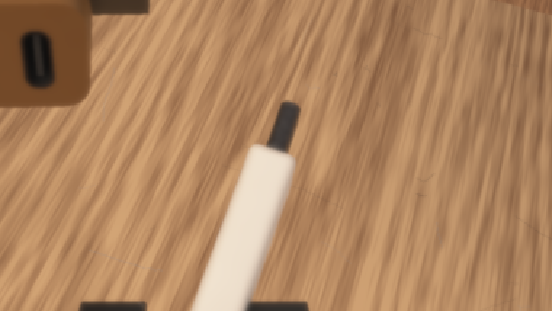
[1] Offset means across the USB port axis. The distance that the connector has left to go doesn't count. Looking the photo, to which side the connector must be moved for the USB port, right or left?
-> Left

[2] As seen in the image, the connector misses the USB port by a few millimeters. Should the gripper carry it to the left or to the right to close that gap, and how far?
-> To the left, 30.3 mm

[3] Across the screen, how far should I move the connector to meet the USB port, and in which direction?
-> 30.3 mm to the left

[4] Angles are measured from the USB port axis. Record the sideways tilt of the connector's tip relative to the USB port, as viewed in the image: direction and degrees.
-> Right, 23°

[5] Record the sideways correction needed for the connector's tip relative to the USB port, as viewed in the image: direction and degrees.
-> Left, 23°

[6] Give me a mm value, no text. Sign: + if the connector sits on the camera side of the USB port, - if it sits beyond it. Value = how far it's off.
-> -9.2

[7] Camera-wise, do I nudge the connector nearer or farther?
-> nearer

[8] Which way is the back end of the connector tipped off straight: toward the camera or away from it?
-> The back end is tipped away from the camera.

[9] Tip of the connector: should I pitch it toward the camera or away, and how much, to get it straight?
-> Away, 24°
